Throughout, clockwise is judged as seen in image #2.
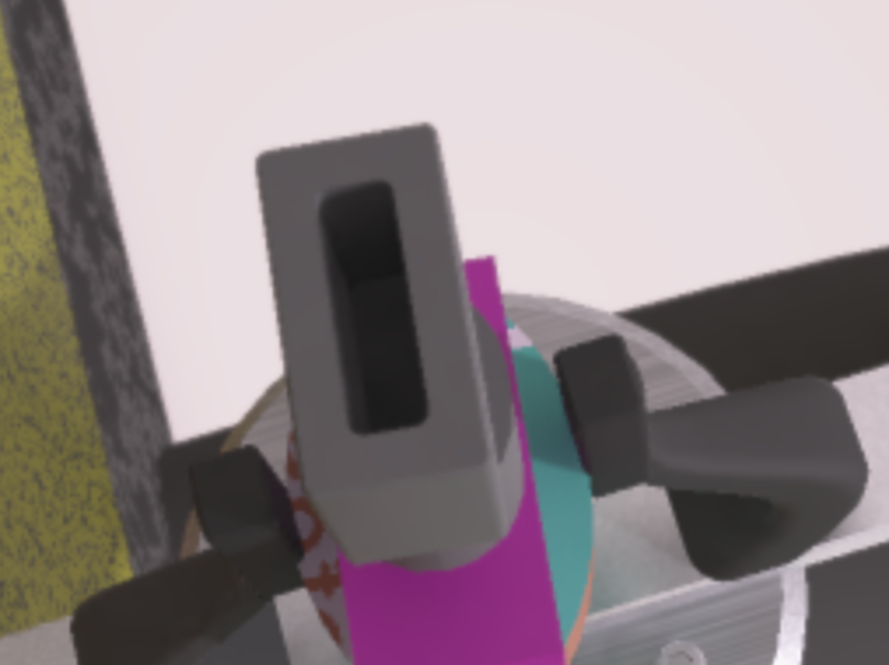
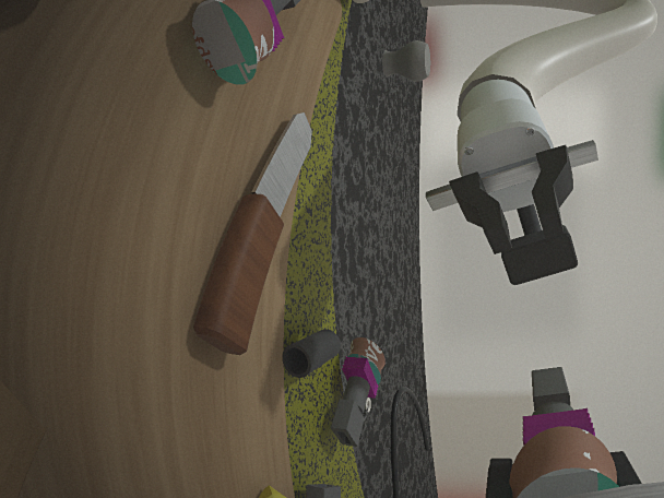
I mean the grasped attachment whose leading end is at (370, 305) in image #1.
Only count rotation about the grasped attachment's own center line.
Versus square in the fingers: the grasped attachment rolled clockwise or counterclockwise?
Counterclockwise
